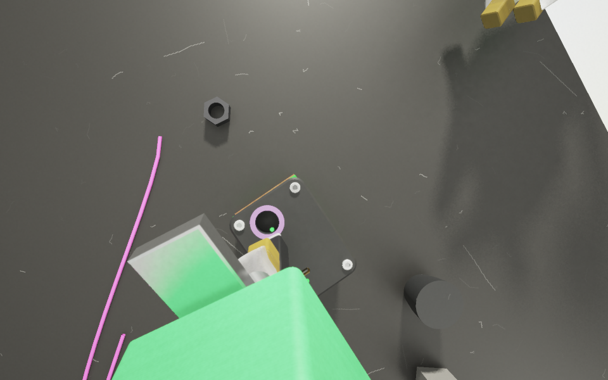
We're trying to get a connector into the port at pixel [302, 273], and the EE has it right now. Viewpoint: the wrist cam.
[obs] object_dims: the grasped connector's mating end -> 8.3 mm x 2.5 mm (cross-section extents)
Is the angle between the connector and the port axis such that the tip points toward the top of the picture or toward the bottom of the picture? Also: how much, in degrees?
Unclear from this view: somewhere between 44 degrees up and 10 degrees up. I'd look again from closer, or from another side.

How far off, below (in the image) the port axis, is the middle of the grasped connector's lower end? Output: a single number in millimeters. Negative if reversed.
-20.4

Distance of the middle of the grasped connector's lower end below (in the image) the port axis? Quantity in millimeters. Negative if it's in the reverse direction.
-20.4

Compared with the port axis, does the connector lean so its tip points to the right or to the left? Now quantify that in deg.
Can't tell exactly from this view: probably between 9 degrees left and 24 degrees right. A closer look or another angle would help.

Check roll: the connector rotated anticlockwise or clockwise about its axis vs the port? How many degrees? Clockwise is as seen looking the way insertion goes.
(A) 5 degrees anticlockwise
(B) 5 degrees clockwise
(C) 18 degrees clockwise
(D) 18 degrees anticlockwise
B

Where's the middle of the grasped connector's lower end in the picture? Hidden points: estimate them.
[272, 238]

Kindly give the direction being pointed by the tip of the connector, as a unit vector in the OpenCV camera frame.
[-0.07, -0.41, 0.91]

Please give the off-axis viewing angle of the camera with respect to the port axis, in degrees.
14 degrees

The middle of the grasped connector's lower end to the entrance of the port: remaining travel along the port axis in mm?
Can't tell exactly when looking along the axis: probably 14 to 32 mm. A side view would settle it.

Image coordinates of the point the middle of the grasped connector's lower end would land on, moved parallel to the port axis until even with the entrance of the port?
[273, 233]

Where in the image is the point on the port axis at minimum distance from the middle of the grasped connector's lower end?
[304, 282]

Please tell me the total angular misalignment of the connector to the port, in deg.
23 degrees
